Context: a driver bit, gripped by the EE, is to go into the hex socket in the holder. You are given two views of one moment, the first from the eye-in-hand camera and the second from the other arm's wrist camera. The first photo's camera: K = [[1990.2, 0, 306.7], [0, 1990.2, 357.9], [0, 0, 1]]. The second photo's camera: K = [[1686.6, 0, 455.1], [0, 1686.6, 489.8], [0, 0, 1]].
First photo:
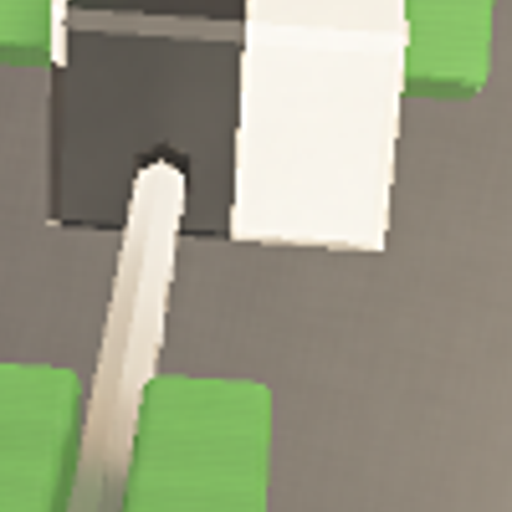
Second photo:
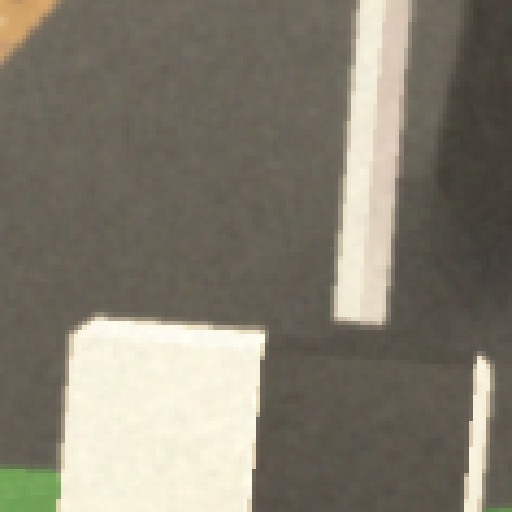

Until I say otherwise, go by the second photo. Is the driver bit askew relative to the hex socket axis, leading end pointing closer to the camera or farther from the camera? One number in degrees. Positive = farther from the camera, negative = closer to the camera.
0

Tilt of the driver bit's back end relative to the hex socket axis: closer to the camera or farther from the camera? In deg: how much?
0°
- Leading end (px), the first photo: [160, 184]
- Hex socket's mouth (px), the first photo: [164, 173]
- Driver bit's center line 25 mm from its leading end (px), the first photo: [138, 306]
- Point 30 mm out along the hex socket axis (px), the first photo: [137, 320]
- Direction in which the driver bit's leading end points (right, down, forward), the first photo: [0.01, -0.50, 0.86]
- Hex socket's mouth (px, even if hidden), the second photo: [356, 350]
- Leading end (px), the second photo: [359, 323]
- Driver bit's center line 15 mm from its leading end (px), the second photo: [372, 159]
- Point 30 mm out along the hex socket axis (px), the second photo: [382, 21]
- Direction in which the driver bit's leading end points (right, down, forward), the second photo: [-0.08, 1.00, 0.02]
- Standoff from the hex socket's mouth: 0.0025 m
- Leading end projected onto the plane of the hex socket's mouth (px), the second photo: [357, 351]
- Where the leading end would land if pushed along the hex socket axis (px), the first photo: [162, 173]
